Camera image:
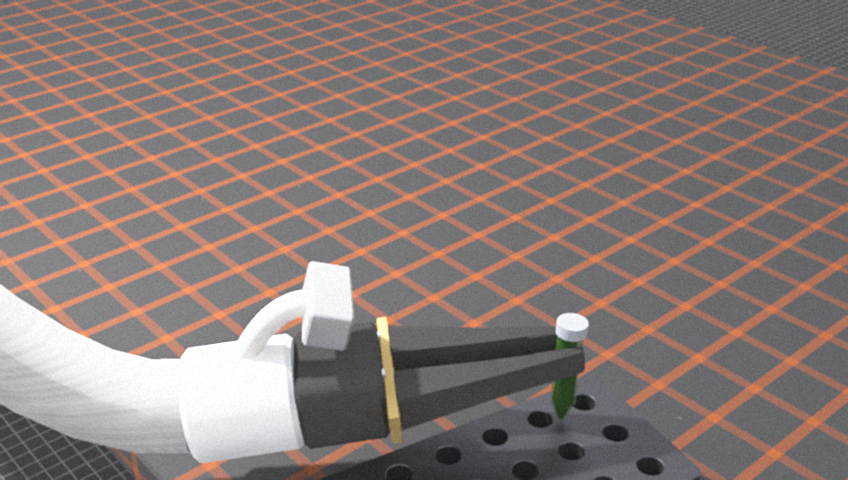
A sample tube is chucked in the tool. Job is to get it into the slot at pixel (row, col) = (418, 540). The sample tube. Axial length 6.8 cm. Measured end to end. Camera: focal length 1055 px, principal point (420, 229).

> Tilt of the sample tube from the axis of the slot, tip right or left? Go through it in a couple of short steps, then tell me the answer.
Tip at (560, 418)
50 mm back along its center line: (569, 348)
If it were straight, that would be at (565, 349)
The difference has a component of 3.5 px right
At about 1.8 px/mm, that's 3.5 / 1.8 = 1.9 mm
Its tail end leans asin(1.9 / 50) = 2° that way, so its tip points left
Final answer: Left
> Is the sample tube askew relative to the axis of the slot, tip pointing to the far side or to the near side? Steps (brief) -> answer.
If it were straight, the sample tube would be seen about 50° from end-on
It's seen about 52° from end-on
Its tail end leans 52 - 50 = 2° to the far side, so its tip points to the near side
Final answer: Near side
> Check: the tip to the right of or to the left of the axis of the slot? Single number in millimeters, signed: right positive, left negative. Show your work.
Tip at (560, 418), slot at (540, 418)
Gap along the axis ≈ 2.3 mm
Pushed straight in, it lands at (560, 421)
Its miss has a component of 20.4 px right
Scale that way ≈ 1.72 px/mm
Offset = 20.4 / 1.72 = 11.9 mm
Final answer: +11.9
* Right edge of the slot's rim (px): (552, 420)
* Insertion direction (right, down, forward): [0.01, 0.86, 0.51]
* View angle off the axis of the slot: 49°
